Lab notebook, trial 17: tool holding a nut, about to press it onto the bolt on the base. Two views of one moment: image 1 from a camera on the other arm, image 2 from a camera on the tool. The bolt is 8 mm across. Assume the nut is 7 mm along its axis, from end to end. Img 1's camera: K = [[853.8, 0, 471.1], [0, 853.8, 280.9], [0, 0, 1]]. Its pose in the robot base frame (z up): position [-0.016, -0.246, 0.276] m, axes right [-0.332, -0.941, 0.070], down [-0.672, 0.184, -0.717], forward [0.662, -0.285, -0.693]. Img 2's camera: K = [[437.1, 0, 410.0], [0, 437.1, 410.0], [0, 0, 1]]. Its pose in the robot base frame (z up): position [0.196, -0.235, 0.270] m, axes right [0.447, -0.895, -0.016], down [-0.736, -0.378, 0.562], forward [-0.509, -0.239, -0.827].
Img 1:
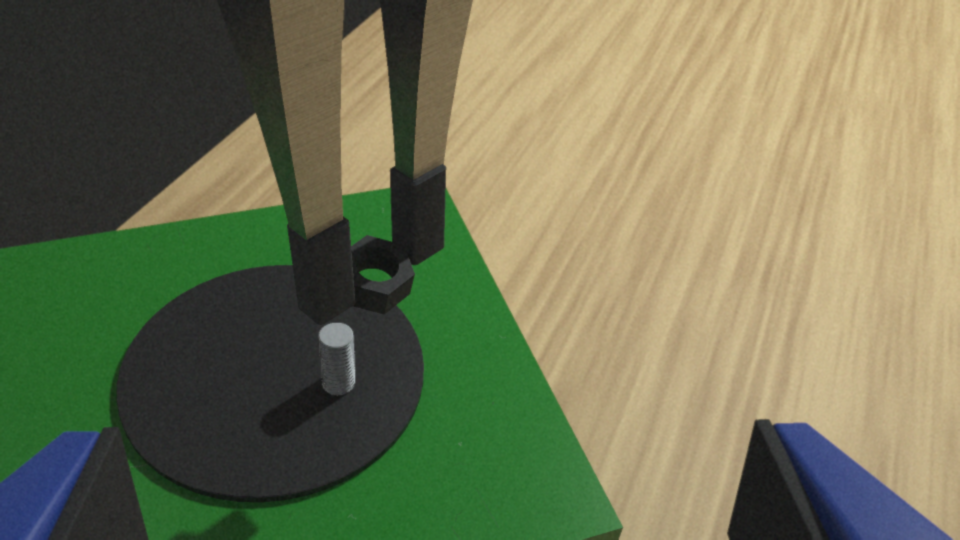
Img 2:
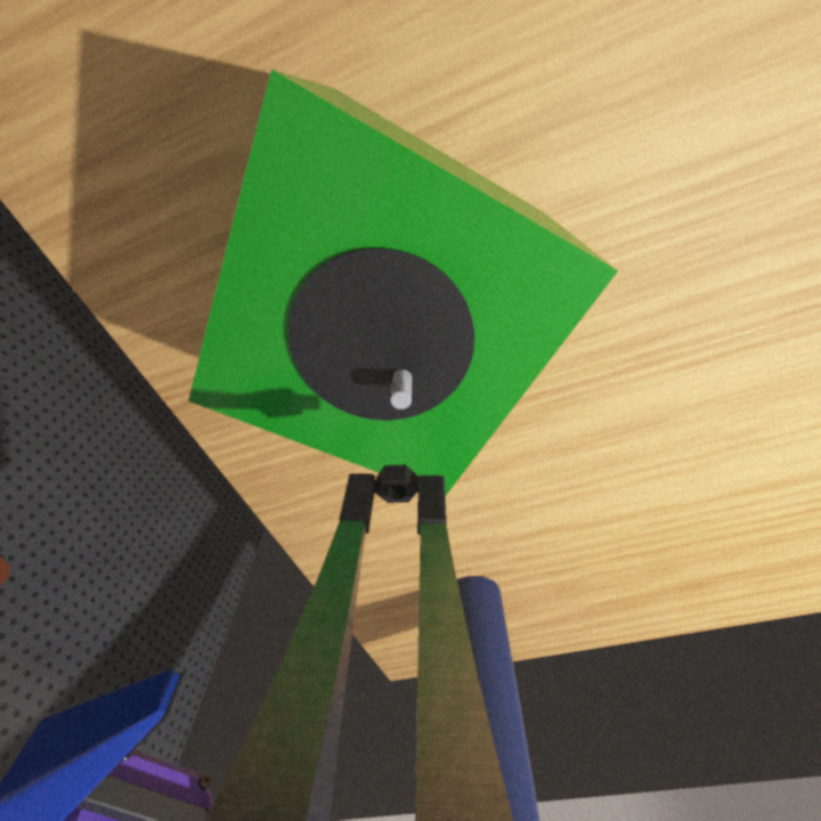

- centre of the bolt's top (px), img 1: (335, 334)
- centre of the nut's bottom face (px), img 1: (373, 285)
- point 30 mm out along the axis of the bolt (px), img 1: (329, 234)
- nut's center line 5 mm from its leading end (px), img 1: (376, 269)
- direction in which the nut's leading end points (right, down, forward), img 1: [-0.20, 0.60, 0.77]
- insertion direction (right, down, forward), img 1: [-0.07, 0.72, 0.69]
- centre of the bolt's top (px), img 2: (400, 400)
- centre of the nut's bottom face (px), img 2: (397, 475)
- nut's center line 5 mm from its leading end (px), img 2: (396, 487)
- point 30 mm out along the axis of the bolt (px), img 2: (397, 451)
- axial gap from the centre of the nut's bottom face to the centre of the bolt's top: 26.0 mm
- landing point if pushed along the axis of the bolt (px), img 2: (399, 430)
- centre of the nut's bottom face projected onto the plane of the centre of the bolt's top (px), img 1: (374, 370)
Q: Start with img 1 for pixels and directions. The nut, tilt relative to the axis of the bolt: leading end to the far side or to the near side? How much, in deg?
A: far side, 9°
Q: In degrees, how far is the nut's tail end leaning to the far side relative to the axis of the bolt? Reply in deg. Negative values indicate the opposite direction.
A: -9
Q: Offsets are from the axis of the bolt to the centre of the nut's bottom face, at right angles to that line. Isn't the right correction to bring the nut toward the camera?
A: No
